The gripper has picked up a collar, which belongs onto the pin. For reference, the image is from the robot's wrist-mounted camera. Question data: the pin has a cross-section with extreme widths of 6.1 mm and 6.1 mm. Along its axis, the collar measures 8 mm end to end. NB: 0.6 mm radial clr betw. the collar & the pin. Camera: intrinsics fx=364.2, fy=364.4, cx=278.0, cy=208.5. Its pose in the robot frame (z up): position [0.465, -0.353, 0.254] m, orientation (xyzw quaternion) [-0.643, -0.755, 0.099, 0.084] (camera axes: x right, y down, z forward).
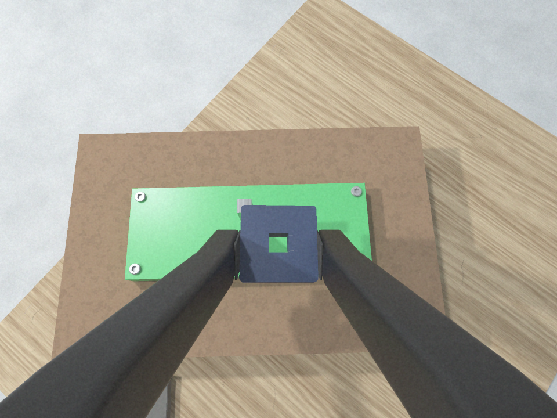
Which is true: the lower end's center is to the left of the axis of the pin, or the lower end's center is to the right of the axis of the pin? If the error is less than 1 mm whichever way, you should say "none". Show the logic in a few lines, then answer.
Lower end at x=278, y=246, pin at x=244, y=205
Gap along the axis ≈ 8.4 mm
Pushed straight on, it lands at x=278, y=249
Its miss has a component of 34.3 px to the right
Scale that way ≈ 2.39 px/mm
Offset = 34.3 / 2.39 = 14.4 mm
=> Right
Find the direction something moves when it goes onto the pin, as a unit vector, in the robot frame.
[0.00, 0.00, -1.00]
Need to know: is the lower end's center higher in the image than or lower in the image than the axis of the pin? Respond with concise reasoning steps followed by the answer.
Lower end at x=278, y=246, pin at x=244, y=205
Gap along the axis ≈ 8.4 mm
Pushed straight on, it lands at x=278, y=249
Its miss has a component of 43.4 px toward the bottom of the picture
Scale that way ≈ 2.34 px/mm
Offset = 43.4 / 2.34 = 18.5 mm
=> Lower
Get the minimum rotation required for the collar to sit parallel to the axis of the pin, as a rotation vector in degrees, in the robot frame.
[2, 1, 0]
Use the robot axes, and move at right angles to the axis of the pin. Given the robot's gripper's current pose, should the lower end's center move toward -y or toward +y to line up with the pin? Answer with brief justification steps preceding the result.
Move to the right ≈ -14.4 mm, along [-0.16, 0.99, 0.00]
Move toward the bottom of the picture ≈ -18.6 mm, along [0.99, 0.16, 0.00]
y: -14.4 × 0.99 + -18.6 × 0.16 = -17.2 mm
=> -y
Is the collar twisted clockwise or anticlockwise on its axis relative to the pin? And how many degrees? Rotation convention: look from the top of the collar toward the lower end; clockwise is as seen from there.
1° clockwise
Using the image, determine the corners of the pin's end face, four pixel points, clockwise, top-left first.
x=237, y=199, x=251, y=198, x=251, y=212, x=237, y=212
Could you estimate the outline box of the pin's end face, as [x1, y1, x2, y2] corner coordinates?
[237, 198, 251, 212]
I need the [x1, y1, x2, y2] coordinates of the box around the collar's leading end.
[240, 210, 315, 283]
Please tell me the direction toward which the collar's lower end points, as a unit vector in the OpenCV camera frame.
[-0.04, 0.26, 0.97]
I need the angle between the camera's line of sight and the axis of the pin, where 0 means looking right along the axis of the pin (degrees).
16
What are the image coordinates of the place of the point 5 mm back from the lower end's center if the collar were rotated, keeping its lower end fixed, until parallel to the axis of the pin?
x=278, y=243
